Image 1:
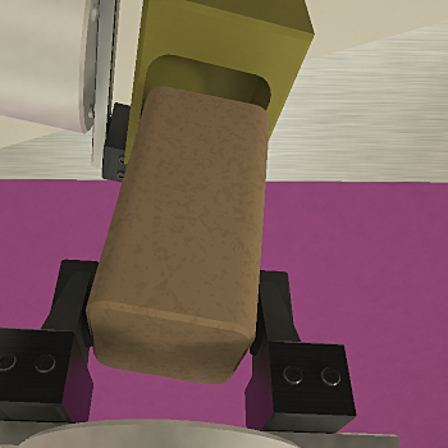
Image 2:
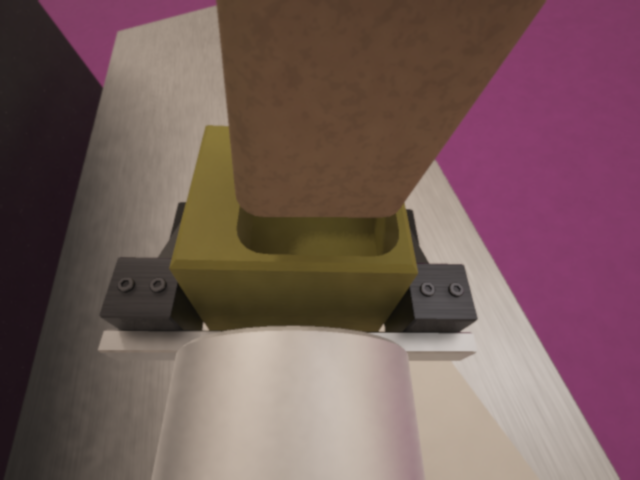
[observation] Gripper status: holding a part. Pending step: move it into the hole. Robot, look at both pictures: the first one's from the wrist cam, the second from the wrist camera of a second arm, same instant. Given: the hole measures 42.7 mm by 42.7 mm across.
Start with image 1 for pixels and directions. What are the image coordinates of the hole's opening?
(199, 123)

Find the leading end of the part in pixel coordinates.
(202, 145)

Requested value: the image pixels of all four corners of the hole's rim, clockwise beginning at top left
(149, 49), (278, 80), (238, 180), (133, 160)

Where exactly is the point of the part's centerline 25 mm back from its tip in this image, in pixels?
(192, 199)

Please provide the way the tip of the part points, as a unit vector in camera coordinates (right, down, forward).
[0.13, -0.86, 0.49]

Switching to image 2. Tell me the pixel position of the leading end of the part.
(316, 151)

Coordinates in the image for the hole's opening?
(318, 190)

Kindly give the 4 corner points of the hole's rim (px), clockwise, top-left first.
(249, 135), (383, 141), (403, 257), (232, 253)

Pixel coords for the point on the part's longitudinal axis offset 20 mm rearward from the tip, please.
(332, 83)

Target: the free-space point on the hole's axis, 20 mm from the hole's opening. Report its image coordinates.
(324, 133)

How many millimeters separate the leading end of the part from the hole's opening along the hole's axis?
13.8 mm

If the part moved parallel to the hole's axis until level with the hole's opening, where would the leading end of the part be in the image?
(313, 188)

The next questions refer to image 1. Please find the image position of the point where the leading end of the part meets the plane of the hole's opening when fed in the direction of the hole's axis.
(202, 120)

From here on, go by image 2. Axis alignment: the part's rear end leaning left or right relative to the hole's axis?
right

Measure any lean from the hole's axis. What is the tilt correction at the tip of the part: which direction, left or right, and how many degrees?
Right, 5.8°

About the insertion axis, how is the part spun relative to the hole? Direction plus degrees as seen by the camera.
CCW 5.2°

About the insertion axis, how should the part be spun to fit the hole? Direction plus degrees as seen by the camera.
CW 5.2°

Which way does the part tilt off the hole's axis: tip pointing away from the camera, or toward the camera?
away

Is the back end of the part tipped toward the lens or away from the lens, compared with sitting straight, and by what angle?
Toward the lens, 5.5°

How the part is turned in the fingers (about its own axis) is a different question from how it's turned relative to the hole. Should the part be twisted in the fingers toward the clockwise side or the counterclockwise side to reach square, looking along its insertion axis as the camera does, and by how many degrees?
the counterclockwise side, 3.8 degrees

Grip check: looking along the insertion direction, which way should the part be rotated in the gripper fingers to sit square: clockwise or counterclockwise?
Counterclockwise

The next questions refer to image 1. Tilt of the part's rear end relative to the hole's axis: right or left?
left

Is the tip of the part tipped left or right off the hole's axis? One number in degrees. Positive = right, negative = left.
7.0
